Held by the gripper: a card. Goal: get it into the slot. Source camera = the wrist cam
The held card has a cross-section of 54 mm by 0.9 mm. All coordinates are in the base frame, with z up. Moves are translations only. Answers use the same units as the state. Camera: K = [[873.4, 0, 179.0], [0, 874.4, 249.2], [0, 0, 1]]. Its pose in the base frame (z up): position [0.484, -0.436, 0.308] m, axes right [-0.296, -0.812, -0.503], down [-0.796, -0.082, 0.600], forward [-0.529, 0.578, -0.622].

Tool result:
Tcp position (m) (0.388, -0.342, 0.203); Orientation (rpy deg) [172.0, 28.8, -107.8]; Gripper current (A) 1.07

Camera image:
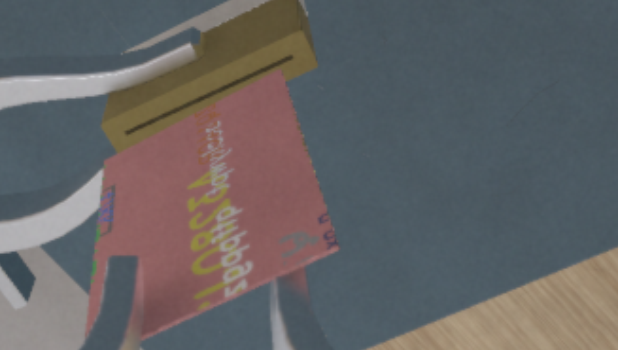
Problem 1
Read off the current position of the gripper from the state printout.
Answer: (0.388, -0.342, 0.203)
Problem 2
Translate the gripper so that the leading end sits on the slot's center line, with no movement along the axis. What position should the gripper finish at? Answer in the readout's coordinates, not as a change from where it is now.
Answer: (0.383, -0.344, 0.202)
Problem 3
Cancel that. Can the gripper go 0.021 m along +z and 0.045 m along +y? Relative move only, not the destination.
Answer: (0.000, 0.045, 0.021)
